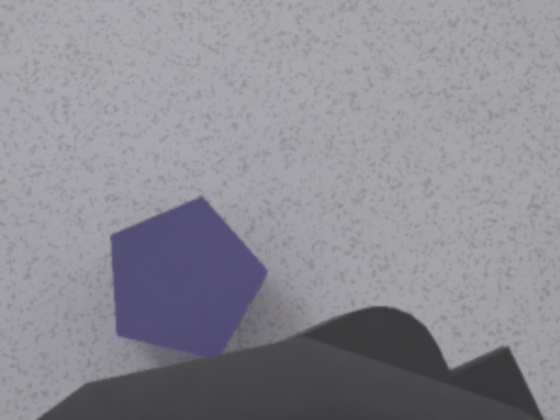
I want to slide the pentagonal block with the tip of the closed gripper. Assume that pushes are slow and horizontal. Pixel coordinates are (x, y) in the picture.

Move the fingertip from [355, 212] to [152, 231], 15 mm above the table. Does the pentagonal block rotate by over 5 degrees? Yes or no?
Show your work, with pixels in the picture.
In the picture, it goes mostly left.
The center of mass is at [186, 282].
The push's line passes above the center of mass.
Pushing left, above the center of mass, turns it counterclockwise.
Answer: Yes
